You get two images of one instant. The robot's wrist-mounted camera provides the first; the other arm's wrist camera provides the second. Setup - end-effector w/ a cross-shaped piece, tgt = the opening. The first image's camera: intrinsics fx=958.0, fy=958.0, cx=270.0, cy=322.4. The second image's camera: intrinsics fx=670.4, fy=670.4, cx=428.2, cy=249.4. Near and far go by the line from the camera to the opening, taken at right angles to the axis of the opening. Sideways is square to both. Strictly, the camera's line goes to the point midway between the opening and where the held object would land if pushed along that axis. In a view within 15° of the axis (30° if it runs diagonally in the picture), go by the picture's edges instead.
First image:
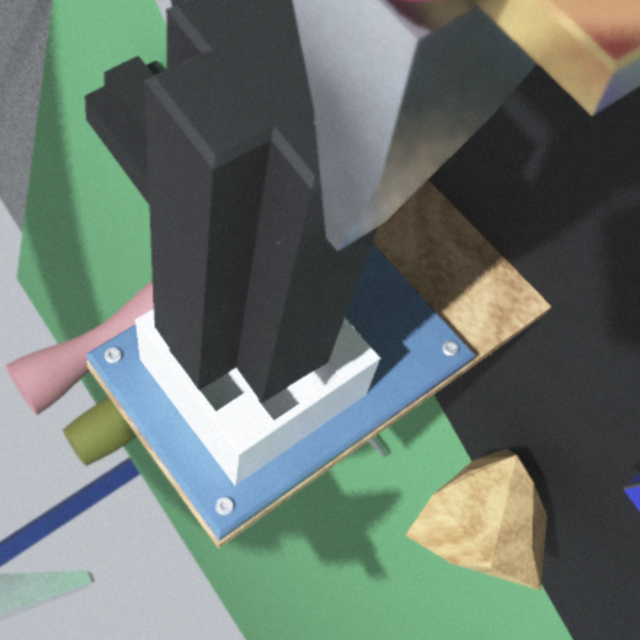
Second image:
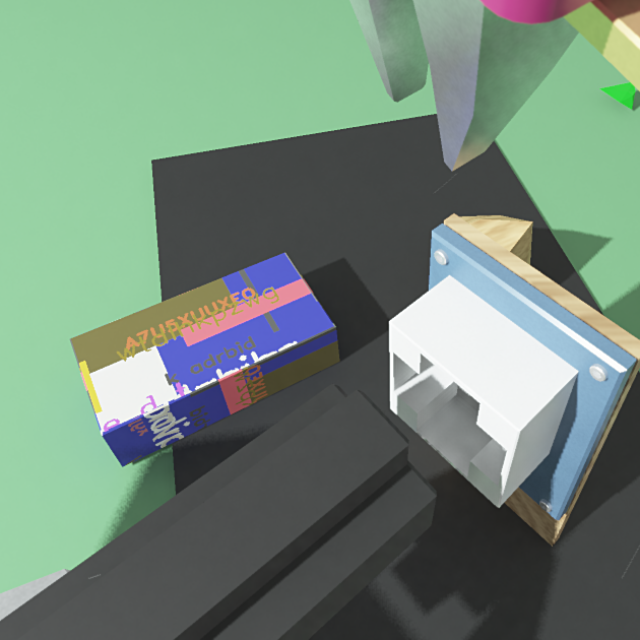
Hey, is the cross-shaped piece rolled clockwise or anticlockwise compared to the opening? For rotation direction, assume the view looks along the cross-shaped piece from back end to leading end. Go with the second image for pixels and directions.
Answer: Clockwise
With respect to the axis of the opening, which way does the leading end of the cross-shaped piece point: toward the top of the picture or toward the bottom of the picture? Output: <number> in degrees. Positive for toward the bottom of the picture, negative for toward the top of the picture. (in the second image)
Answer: 3
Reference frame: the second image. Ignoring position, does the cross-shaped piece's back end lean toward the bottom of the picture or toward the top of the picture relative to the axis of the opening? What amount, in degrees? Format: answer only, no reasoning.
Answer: 3° up
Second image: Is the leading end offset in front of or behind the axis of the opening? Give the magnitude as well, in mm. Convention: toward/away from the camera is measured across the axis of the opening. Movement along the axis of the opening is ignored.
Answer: 5.3 mm in front
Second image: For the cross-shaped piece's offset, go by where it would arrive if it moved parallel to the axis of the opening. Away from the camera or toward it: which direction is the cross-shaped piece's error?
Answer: Toward the camera.
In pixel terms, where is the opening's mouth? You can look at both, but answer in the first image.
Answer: (258, 338)
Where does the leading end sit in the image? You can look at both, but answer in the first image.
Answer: (246, 319)
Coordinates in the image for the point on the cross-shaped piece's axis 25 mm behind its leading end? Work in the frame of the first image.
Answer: (255, 267)
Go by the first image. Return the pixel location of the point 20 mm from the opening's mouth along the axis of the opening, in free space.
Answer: (262, 299)
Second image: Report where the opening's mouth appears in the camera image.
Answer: (445, 418)
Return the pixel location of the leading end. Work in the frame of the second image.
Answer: (384, 450)
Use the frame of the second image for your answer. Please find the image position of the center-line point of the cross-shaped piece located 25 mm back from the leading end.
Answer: (304, 516)
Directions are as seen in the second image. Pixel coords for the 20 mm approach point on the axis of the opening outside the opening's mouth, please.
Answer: (392, 466)
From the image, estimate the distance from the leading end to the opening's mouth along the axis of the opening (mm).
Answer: 20.5
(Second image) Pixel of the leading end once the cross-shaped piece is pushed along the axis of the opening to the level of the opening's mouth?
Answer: (440, 401)
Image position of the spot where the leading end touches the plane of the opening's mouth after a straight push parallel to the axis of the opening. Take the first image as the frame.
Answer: (243, 357)
